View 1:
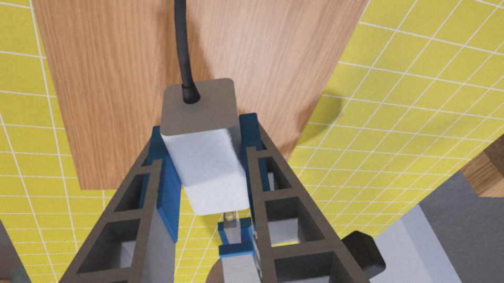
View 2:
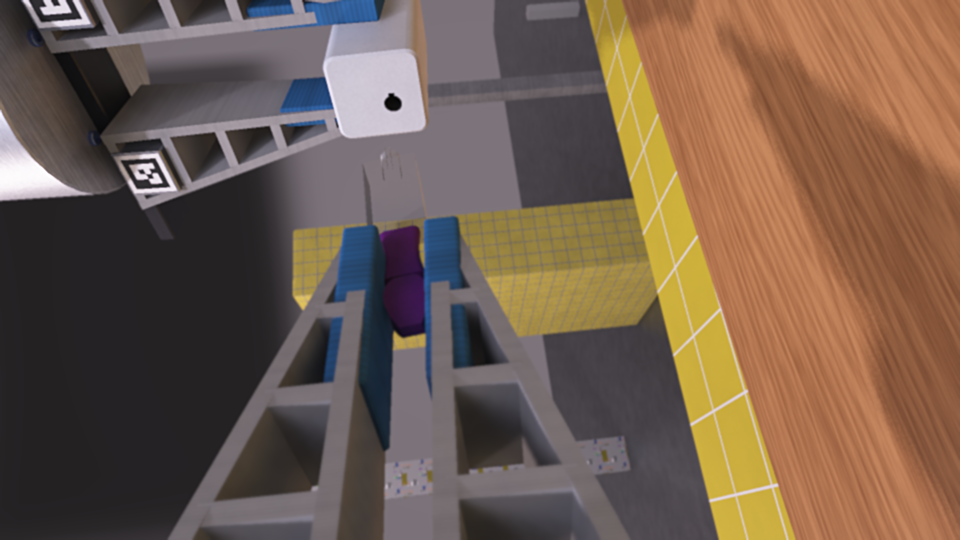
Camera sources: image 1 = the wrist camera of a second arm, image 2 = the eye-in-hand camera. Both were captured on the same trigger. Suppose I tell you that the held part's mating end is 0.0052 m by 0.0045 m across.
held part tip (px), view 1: (228, 212)
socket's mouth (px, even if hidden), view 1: (215, 182)
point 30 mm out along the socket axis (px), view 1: (225, 214)
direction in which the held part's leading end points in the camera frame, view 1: [-0.07, -0.58, -0.81]
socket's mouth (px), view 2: (393, 103)
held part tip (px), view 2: (390, 157)
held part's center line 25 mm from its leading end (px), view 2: (398, 220)
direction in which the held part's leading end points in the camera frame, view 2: [-0.17, -0.68, 0.71]
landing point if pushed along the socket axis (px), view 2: (393, 97)
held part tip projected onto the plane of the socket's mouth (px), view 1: (219, 180)
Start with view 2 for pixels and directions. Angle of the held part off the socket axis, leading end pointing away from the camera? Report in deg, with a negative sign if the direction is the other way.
1
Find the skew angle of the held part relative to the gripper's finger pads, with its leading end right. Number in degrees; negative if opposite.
-6
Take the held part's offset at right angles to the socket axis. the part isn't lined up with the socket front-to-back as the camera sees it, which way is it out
forward, toward the camera
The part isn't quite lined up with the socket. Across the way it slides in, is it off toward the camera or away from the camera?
toward
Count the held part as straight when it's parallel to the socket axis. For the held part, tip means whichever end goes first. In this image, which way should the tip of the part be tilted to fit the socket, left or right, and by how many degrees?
Right, 6 degrees
